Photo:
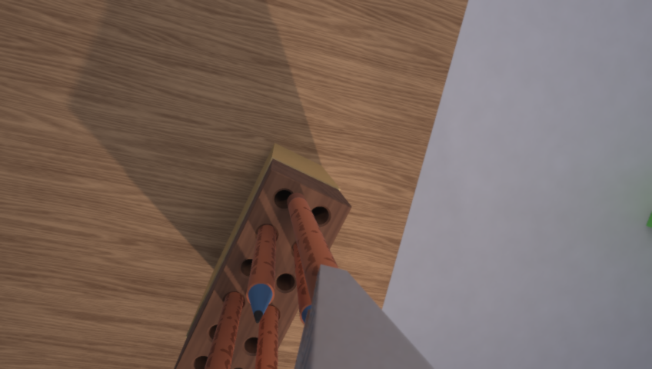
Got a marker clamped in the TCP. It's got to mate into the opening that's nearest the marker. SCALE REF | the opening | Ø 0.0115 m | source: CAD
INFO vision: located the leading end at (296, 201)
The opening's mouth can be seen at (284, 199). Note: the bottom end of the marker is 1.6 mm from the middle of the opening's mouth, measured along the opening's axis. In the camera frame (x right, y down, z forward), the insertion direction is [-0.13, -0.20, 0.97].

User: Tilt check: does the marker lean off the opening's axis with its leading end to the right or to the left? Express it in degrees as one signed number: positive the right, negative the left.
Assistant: -2
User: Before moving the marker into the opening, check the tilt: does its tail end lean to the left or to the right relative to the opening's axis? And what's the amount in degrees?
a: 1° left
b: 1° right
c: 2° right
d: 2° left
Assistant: c
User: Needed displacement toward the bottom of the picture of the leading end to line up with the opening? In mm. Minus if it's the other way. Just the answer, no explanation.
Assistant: -0.9
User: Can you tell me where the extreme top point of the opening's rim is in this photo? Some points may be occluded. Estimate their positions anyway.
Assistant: (283, 190)
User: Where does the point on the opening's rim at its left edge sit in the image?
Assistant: (274, 200)
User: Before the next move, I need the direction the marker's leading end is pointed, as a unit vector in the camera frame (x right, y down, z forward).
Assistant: [-0.17, -0.19, 0.97]
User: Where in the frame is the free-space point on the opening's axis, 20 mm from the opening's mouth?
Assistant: (284, 208)
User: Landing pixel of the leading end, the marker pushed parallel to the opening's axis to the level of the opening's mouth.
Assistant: (296, 200)
